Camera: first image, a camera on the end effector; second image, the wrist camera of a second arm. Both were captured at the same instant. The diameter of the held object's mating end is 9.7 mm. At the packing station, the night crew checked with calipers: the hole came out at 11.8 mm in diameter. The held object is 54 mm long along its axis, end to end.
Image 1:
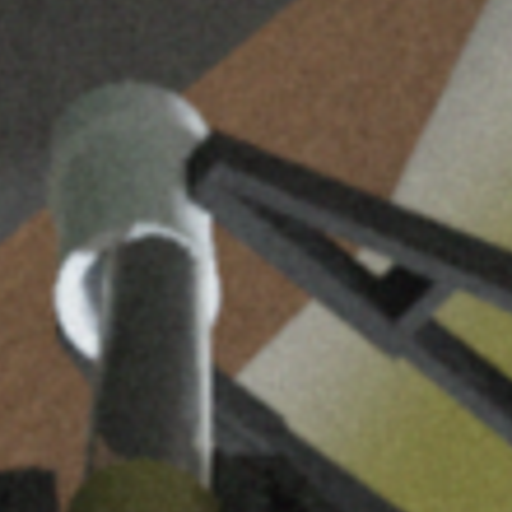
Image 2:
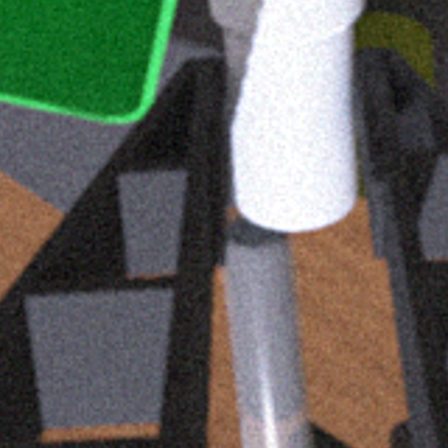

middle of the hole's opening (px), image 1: (137, 297)
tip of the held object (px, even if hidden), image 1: (156, 266)
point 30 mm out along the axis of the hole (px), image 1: (146, 452)
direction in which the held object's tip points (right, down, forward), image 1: [0.03, -0.42, 0.91]
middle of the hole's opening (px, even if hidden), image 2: (297, 194)
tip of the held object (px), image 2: (254, 226)
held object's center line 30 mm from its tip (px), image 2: (273, 402)
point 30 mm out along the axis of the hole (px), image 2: (306, 384)
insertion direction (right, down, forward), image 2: [-0.04, -0.93, -0.36]
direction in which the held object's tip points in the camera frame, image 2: [-0.07, -0.91, -0.40]
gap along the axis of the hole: 6.3 mm
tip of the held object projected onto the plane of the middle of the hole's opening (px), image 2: (252, 184)
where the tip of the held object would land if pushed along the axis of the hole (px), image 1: (154, 238)
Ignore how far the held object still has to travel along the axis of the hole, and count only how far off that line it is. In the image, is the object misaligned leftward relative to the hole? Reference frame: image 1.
No
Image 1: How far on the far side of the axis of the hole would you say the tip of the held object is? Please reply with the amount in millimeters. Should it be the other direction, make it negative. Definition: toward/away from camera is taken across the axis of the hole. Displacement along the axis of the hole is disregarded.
-6.0
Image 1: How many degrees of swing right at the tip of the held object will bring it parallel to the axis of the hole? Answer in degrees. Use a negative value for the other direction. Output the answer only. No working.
-3
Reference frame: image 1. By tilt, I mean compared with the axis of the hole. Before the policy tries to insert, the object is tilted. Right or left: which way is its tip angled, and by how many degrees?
Right, 3 degrees
